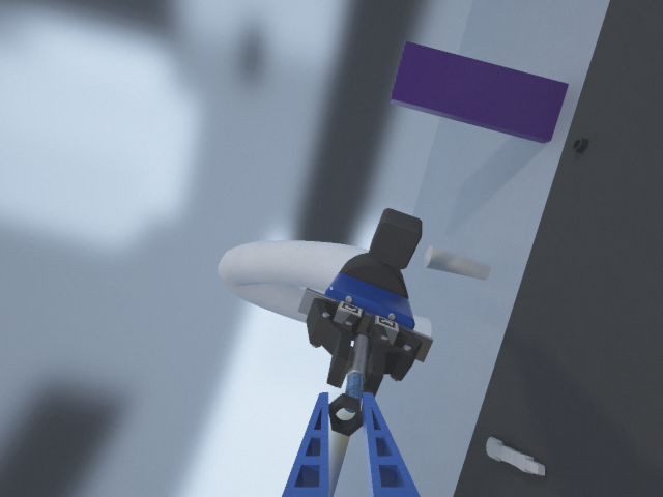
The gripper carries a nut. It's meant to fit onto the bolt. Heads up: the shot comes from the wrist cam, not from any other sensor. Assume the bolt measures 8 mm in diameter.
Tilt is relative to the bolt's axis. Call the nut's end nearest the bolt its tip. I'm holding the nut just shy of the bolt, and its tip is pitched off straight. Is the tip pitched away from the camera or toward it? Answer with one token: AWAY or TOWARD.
AWAY

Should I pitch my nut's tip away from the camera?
No.

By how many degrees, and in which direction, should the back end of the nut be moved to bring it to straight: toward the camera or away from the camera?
7.3°, away from the camera

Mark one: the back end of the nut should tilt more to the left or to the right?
left

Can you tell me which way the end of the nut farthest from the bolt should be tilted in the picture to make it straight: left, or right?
Left

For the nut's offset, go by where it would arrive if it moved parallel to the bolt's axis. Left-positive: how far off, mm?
2.2 mm

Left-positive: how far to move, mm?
-2.2 mm

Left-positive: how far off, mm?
2.2 mm
